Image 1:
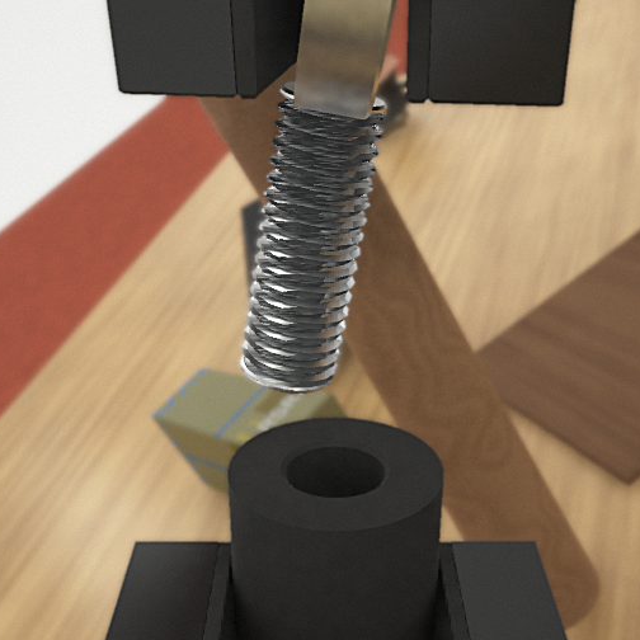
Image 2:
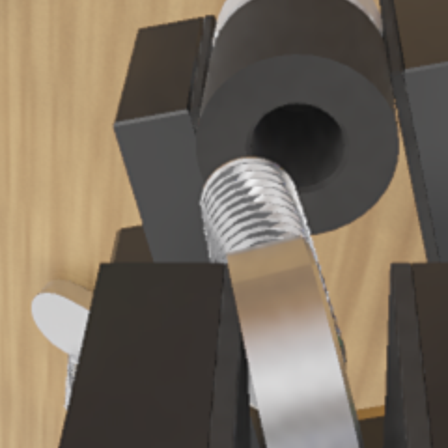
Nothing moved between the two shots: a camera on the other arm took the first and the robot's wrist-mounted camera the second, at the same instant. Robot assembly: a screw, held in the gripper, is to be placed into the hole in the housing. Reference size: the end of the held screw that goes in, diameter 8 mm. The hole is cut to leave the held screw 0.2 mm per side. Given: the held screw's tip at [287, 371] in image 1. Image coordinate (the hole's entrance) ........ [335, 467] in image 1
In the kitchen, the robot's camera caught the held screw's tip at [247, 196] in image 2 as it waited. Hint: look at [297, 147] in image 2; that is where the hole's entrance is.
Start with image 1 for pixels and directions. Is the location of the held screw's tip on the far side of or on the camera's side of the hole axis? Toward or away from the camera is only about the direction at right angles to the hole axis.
far side
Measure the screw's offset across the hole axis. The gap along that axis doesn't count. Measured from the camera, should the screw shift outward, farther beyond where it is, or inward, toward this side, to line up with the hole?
Inward
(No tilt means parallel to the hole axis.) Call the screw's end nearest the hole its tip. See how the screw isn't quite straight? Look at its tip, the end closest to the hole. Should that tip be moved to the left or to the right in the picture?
Right
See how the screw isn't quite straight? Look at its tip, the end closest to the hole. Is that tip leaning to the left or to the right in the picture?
Left
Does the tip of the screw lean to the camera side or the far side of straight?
It leans to the far side, by 2.6°.
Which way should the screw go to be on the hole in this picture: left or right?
right
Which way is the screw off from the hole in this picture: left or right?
left
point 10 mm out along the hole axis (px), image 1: [335, 359]
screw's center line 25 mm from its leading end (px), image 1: [341, 54]
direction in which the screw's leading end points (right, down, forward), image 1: [-0.17, 0.89, 0.42]
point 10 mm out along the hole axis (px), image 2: [296, 206]
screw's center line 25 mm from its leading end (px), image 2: [297, 395]
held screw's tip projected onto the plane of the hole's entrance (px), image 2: [252, 147]
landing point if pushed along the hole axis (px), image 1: [288, 462]
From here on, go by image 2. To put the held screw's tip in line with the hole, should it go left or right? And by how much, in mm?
right, 4 mm
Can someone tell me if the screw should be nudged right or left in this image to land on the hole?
It should be nudged right.
